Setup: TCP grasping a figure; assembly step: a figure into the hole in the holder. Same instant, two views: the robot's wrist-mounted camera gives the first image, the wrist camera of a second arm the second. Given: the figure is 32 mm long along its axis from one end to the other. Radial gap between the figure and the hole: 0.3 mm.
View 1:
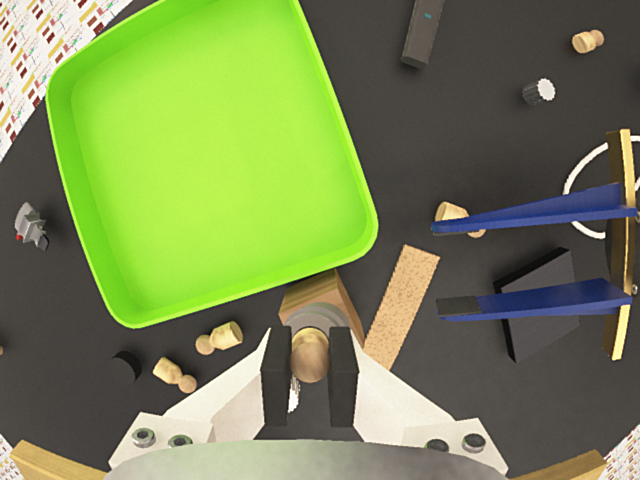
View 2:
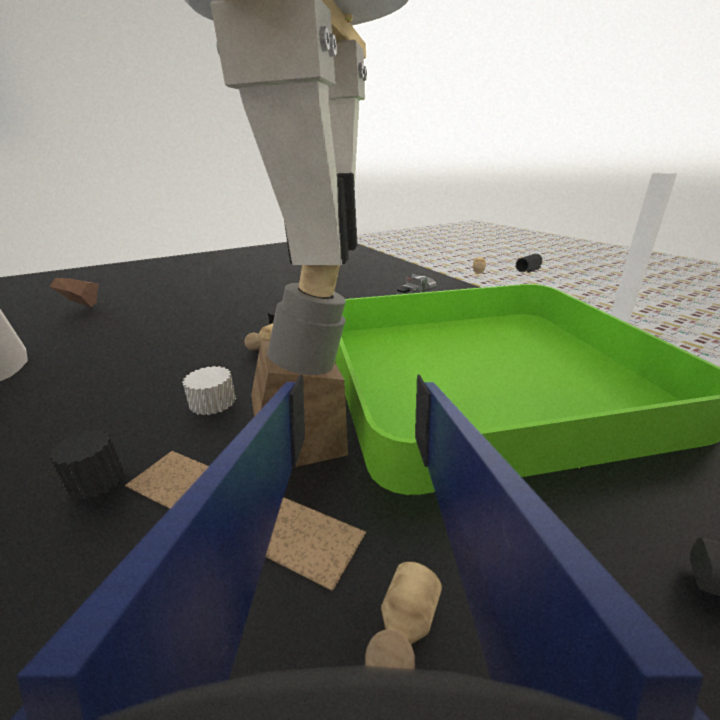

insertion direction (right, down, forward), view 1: [0.13, 0.10, 0.99]
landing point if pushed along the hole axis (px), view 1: (310, 345)
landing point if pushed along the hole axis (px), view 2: (315, 292)
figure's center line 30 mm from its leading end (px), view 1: (309, 366)

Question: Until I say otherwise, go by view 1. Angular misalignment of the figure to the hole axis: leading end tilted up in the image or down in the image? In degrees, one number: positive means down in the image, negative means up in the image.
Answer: 0
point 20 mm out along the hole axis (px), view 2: (326, 245)
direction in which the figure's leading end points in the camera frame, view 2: [-0.24, 0.82, 0.52]
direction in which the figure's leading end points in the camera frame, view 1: [-0.03, 0.09, 1.00]

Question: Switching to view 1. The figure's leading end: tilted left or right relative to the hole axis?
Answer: left
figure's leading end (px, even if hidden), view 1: (310, 345)
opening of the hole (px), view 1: (310, 344)
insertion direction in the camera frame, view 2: [-0.26, 0.89, 0.37]
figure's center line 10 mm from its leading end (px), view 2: (320, 267)
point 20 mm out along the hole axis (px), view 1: (301, 356)
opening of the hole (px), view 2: (316, 292)
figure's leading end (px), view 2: (316, 289)

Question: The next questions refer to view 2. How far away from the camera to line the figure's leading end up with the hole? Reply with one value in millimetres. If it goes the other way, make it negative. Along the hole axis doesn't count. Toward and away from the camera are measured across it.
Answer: 0.0
